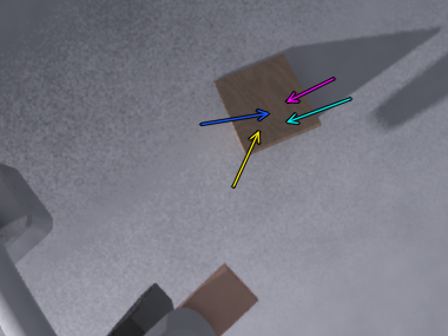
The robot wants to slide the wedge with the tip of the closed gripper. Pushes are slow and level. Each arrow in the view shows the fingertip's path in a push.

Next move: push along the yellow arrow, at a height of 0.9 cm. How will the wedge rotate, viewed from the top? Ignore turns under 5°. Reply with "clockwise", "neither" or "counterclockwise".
clockwise
